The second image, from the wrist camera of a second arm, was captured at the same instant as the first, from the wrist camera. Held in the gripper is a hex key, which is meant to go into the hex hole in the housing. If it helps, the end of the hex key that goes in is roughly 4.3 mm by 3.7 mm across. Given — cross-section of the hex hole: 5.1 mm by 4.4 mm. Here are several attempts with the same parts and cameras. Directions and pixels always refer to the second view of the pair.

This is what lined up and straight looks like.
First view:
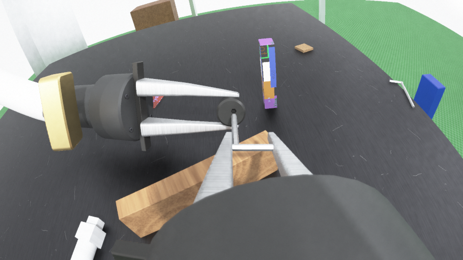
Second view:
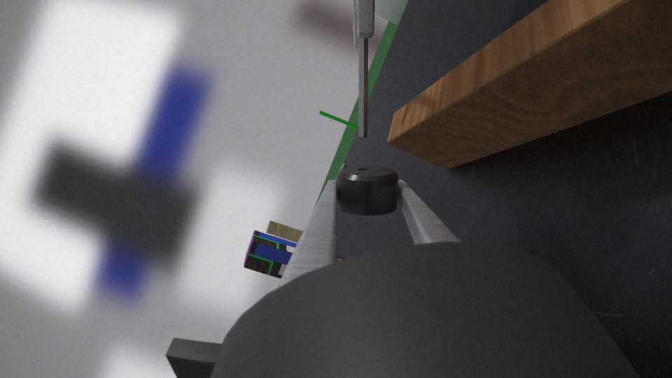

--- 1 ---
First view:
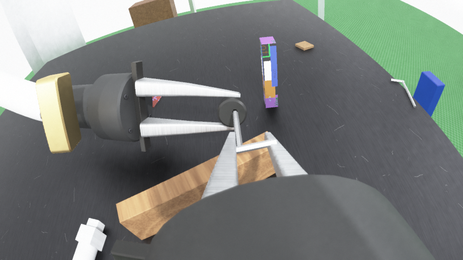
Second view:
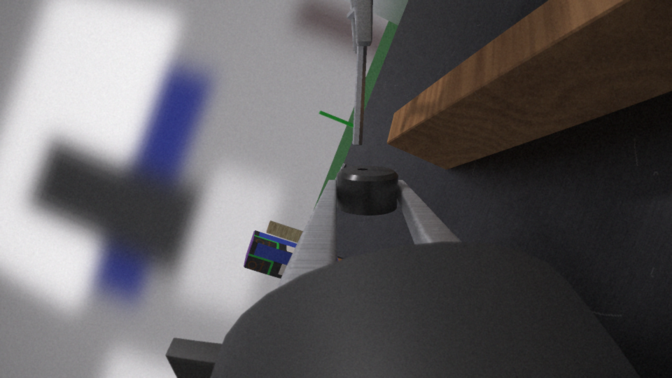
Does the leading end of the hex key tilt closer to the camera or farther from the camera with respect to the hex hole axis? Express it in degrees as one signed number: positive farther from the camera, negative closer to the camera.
-1.0
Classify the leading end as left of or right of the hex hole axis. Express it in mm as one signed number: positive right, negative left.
-2.5
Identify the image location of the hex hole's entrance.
(362, 169)
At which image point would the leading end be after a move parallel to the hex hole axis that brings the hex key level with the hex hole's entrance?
(356, 169)
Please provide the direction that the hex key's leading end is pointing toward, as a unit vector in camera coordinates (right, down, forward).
[-0.04, 0.97, 0.23]

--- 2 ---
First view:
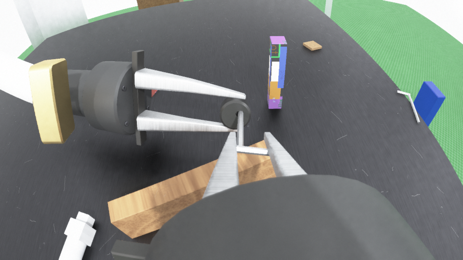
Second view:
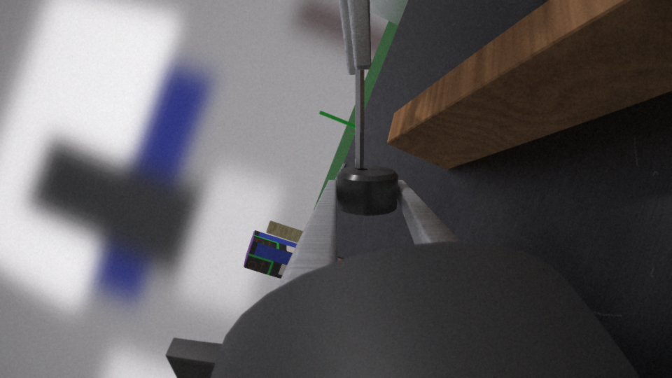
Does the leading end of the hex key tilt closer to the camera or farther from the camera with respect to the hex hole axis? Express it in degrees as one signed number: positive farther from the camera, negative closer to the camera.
2.6
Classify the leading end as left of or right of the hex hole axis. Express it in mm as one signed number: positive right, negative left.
-1.4
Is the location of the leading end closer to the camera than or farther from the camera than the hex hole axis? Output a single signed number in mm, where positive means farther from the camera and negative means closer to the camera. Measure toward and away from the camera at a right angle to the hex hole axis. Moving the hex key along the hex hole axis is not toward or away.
1.7
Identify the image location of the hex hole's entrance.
(362, 169)
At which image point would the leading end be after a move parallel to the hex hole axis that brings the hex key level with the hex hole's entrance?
(359, 168)
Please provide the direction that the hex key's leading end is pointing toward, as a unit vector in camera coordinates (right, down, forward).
[0.01, 0.96, 0.29]

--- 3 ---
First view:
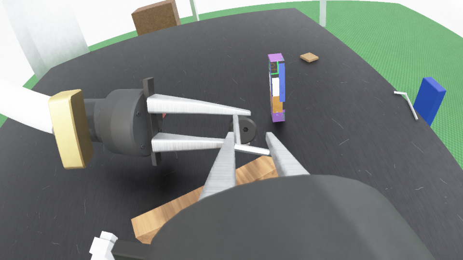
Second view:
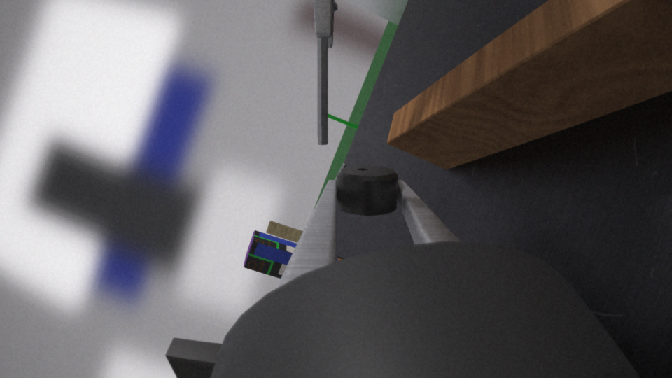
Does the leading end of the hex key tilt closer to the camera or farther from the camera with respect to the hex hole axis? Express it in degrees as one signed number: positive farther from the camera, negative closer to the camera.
0.0
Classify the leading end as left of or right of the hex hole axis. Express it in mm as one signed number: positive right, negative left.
-16.7
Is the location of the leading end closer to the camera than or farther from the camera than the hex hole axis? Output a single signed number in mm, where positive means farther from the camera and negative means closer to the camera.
-10.2
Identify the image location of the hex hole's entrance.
(362, 169)
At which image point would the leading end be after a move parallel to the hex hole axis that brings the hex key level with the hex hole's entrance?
(323, 173)
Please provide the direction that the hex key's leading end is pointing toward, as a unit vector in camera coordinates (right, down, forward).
[0.00, 0.97, 0.25]

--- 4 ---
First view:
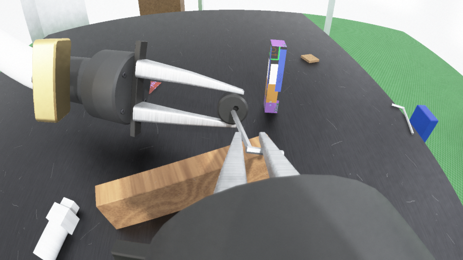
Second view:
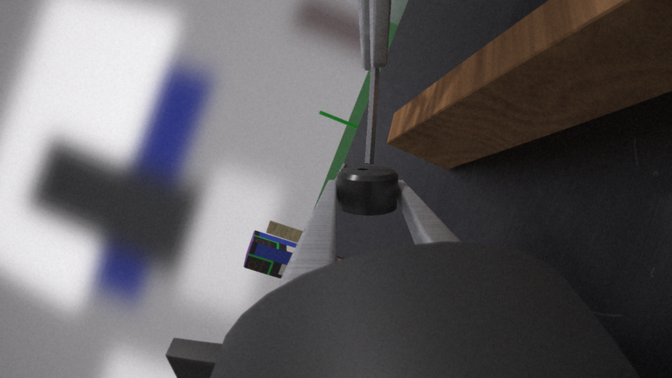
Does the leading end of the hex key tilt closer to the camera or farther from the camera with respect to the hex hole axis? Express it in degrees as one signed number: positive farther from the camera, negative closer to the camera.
-9.3
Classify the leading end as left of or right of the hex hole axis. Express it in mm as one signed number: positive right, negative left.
2.8
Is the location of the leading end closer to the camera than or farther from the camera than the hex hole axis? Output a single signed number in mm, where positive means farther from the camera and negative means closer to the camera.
-1.7
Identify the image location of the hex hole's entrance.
(362, 169)
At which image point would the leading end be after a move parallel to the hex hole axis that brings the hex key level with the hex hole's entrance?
(369, 170)
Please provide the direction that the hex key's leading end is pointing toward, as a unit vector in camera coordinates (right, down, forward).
[-0.07, 0.99, 0.09]
